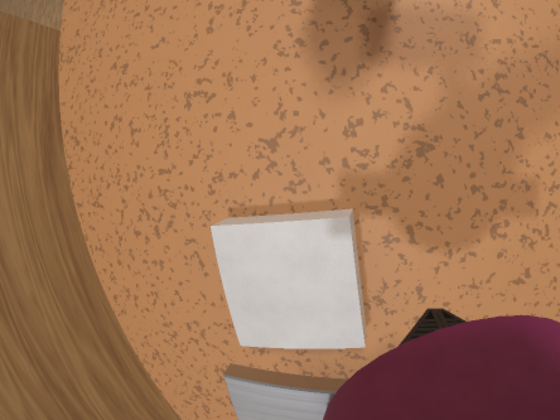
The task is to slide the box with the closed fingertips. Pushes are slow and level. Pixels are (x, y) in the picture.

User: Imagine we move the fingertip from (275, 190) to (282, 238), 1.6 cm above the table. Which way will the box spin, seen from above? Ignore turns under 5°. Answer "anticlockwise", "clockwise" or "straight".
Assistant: straight
